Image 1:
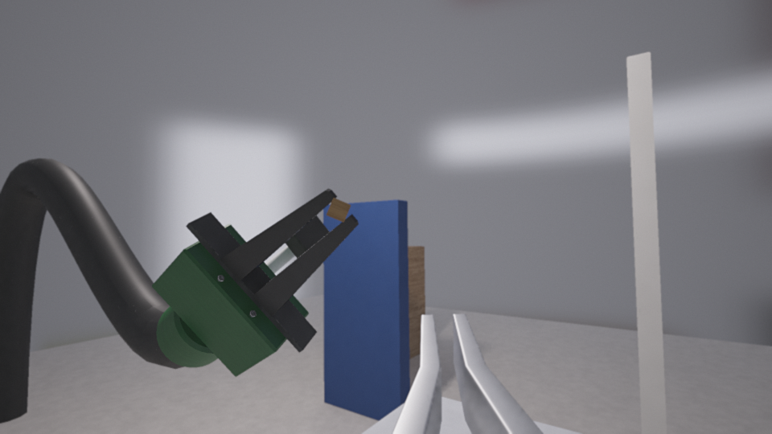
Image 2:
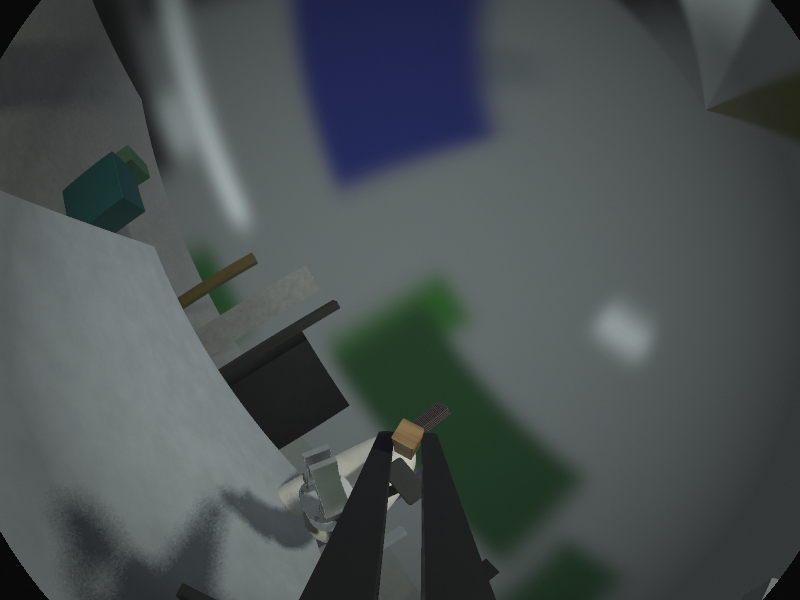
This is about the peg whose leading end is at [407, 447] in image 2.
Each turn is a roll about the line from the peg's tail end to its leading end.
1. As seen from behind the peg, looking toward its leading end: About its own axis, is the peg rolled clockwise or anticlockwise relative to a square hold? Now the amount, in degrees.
27° clockwise

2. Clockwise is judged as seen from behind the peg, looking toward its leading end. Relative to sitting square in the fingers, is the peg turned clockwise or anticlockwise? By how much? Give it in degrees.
27° clockwise

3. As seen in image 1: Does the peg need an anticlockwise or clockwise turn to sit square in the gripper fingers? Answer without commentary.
clockwise

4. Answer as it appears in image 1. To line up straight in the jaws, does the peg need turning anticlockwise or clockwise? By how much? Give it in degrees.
27° clockwise
